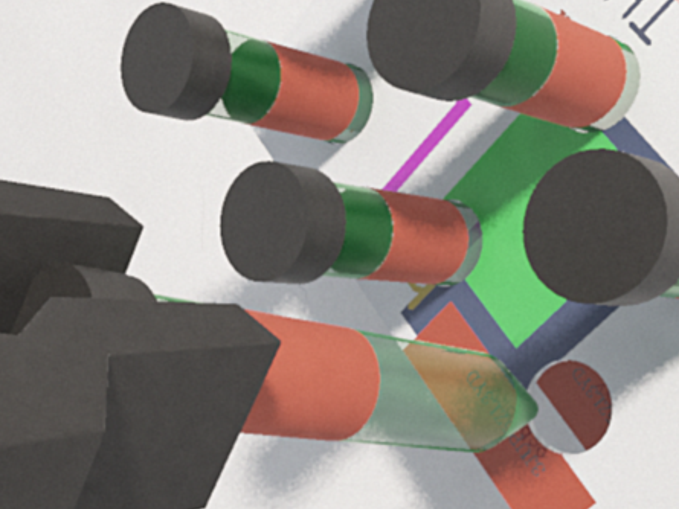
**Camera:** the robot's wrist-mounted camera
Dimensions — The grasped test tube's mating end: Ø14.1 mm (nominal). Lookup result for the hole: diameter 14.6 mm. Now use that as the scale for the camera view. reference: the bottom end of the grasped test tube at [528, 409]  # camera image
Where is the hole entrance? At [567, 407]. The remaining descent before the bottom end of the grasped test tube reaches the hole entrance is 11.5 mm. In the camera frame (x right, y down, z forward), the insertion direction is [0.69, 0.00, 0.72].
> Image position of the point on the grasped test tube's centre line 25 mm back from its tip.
[415, 394]
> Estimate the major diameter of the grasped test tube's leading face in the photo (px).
24
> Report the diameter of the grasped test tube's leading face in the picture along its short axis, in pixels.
20
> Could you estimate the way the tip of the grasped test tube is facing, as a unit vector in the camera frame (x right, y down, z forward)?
[0.75, 0.12, 0.65]
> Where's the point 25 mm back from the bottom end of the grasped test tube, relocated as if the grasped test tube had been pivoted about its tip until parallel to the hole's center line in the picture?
[429, 416]
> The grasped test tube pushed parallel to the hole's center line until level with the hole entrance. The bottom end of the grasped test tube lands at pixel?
[566, 406]
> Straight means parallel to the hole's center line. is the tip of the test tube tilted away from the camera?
no
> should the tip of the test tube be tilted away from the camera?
yes
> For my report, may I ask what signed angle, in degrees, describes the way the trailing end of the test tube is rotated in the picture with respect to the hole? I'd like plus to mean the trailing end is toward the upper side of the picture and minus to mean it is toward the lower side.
+7°
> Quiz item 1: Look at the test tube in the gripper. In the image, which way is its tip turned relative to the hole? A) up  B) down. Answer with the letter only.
B
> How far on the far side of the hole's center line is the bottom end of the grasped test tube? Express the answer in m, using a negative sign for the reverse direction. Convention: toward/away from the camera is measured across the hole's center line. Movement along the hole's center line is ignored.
0.0001
